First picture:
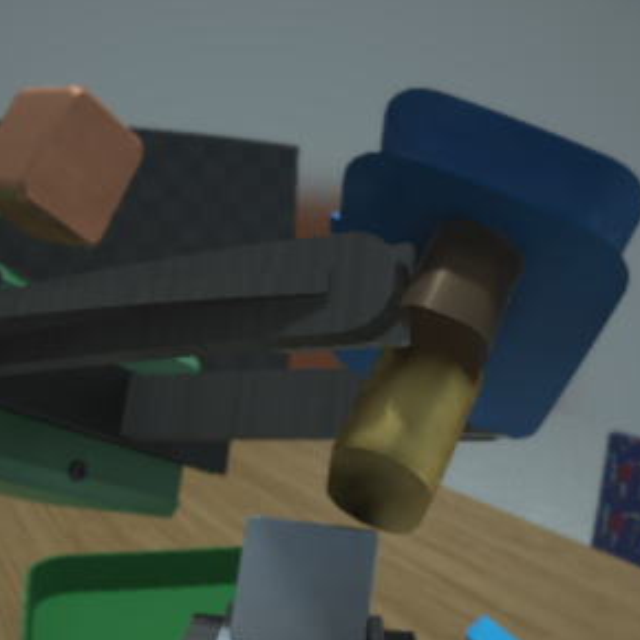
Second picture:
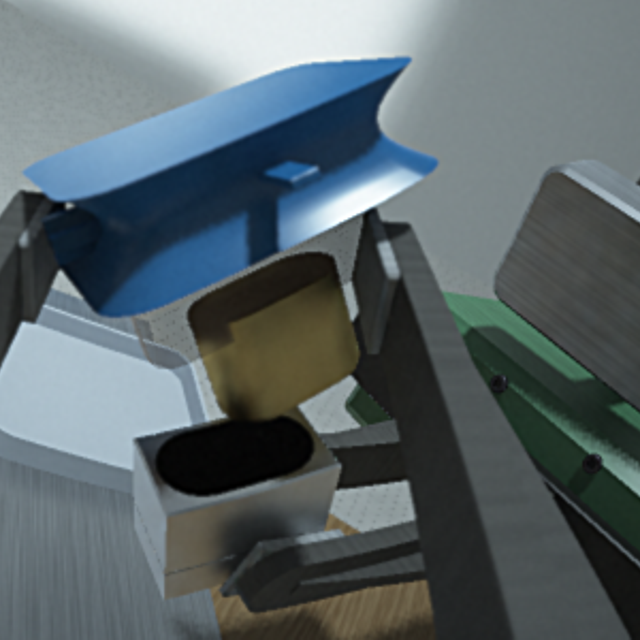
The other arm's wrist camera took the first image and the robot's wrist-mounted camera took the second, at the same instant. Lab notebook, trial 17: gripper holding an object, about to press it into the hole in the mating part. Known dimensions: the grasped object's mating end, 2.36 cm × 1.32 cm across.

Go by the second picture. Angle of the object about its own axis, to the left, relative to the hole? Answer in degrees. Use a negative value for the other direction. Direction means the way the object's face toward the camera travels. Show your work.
Across its tip, its midline runs from (228, 416) to (350, 350)
Matched to the hole, that would run from (226, 413) to (352, 351)
So it's rolled about 4° to the right
Final answer: -4

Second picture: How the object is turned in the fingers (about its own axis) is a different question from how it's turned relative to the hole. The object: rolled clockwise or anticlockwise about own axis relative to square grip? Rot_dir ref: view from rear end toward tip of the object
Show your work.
Across its tip, its midline runs from (228, 416) to (350, 350)
Square in the fingers, that would run from (221, 400) to (361, 363)
So it's rolled about 26° anticlockwise
Final answer: anticlockwise

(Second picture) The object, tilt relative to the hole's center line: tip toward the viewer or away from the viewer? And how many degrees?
8° toward

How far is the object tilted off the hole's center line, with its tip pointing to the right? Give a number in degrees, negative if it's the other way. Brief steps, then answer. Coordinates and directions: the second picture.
Tip at (291, 383)
30 mm back along its center line: (237, 208)
If it were straight, that would be at (313, 214)
The difference has a component of 77.1 px to the left
At about 7.34 px/mm, that's 77.1 / 7.34 = 10.5 mm
Its rear end leans asin(10.5 / 30) = 20° that way, so its tip points to the right
Final answer: 20

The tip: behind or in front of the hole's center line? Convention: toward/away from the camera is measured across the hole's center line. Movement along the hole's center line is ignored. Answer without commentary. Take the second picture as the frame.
behind

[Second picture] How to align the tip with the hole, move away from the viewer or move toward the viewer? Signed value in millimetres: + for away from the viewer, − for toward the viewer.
-11.9

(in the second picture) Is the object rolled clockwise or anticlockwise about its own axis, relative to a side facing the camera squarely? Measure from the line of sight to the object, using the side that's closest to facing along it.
anticlockwise
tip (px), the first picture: (375, 494)
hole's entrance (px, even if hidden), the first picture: (321, 534)
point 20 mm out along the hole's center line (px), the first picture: (339, 394)
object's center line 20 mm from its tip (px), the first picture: (433, 367)
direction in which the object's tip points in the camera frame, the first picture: [-0.46, 0.82, -0.34]
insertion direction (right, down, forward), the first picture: [-0.15, 0.97, -0.18]
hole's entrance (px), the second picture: (236, 452)
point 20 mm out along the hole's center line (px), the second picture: (247, 350)
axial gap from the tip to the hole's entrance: 4.4 mm
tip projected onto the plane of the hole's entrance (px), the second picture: (288, 403)
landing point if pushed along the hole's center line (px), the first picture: (370, 530)
